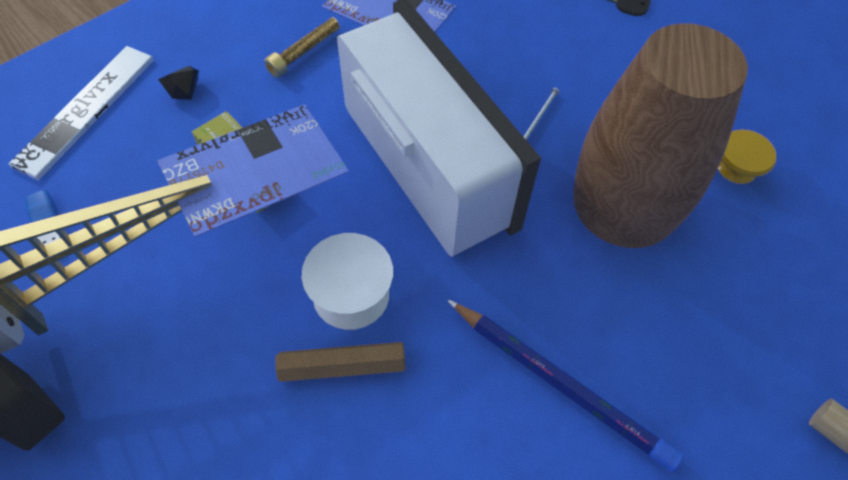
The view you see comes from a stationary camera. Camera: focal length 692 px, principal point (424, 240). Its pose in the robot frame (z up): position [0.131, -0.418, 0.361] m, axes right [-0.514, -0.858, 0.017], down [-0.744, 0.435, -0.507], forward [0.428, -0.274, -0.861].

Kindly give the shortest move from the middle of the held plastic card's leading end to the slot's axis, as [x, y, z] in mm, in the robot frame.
[0.5, 0.0, -0.3]
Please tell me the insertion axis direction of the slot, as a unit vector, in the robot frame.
[0.00, -1.00, 0.00]
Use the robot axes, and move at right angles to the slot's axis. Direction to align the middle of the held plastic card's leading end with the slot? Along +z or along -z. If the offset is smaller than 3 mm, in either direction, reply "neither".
neither
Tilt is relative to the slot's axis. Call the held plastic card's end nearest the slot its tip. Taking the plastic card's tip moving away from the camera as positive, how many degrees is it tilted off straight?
2°
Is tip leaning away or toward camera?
away
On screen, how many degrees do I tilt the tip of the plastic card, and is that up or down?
2°, up
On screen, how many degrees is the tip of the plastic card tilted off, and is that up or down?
2°, down
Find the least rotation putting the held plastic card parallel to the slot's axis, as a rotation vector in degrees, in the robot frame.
[-3, 0, 0]
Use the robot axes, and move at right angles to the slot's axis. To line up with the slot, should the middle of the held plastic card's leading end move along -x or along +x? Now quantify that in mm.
0.5 mm +x
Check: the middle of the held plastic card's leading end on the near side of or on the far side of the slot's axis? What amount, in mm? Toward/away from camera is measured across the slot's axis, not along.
0.5 mm to the near side
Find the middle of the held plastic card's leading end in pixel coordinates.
(326, 136)
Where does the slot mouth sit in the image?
(377, 114)
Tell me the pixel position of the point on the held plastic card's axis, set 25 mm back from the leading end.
(284, 153)
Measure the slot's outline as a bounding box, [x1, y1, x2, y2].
[354, 81, 401, 148]
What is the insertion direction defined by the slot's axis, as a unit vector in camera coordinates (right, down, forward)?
[0.86, -0.44, 0.27]
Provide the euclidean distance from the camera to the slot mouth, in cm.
39.9 cm
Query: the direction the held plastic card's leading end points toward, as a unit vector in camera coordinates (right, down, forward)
[0.86, -0.41, 0.31]
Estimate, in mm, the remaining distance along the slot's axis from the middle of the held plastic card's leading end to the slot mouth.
32.3 mm
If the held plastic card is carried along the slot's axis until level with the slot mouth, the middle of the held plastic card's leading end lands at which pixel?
(377, 114)
